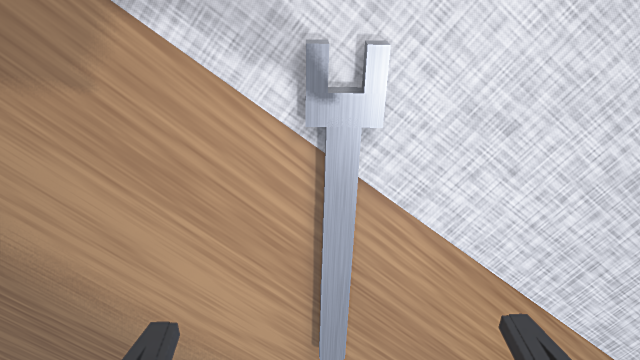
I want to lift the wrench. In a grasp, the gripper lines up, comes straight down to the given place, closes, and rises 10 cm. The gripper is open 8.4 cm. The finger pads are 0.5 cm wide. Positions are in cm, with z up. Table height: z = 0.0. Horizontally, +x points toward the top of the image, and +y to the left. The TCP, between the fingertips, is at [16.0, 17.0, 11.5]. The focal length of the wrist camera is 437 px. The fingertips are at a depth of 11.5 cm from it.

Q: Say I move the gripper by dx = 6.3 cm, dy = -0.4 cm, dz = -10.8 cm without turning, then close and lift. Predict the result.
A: The fingers miss it, and close on air.

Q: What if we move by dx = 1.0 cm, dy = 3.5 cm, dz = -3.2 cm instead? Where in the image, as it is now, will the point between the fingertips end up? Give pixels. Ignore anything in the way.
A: [222, 225]

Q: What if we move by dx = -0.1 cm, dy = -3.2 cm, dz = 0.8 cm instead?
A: [472, 349]
